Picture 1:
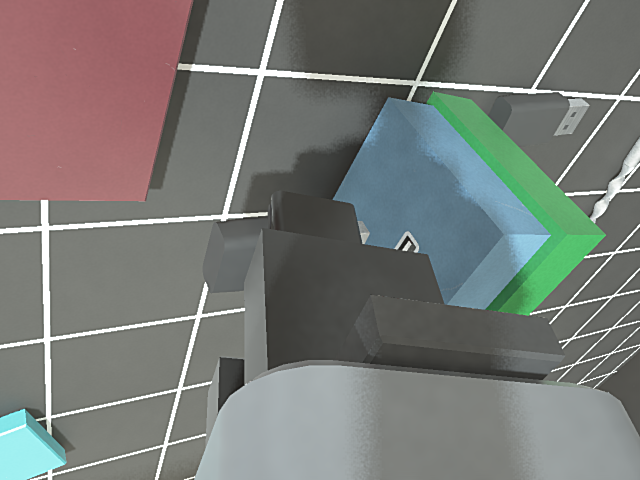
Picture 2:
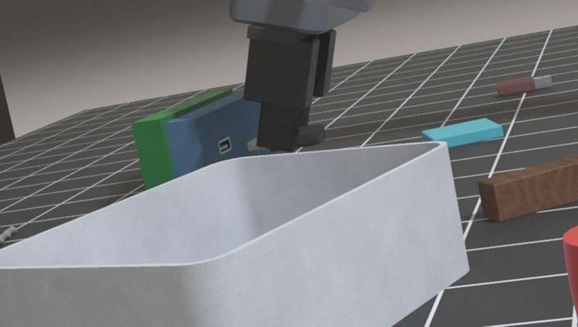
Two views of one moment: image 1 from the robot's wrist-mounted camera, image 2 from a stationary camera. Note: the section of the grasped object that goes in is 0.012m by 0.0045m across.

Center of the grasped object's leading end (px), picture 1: [358, 243]
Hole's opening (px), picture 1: [400, 257]
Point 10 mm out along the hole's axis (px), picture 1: [372, 257]
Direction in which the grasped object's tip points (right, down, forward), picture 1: [0.86, -0.08, 0.50]
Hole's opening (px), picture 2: [224, 145]
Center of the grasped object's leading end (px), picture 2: [250, 145]
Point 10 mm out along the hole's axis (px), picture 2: [242, 143]
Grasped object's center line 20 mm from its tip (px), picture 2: [287, 139]
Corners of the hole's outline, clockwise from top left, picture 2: [219, 143], [228, 138], [230, 147], [221, 152]
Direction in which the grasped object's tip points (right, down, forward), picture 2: [-0.95, 0.15, 0.28]
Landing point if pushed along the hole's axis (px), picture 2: [221, 149]
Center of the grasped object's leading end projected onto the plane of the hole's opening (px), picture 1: [407, 243]

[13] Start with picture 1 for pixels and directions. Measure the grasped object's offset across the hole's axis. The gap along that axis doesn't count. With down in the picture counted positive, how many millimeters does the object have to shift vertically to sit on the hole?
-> 3.7 mm

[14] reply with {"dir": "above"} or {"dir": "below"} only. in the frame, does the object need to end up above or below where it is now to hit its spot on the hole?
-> {"dir": "below"}

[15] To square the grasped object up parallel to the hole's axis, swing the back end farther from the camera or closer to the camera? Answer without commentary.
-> Closer

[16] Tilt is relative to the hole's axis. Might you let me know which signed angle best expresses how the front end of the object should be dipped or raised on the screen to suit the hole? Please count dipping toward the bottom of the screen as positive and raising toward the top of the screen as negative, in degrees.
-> +5°

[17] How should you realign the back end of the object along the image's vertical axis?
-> Tilt it up
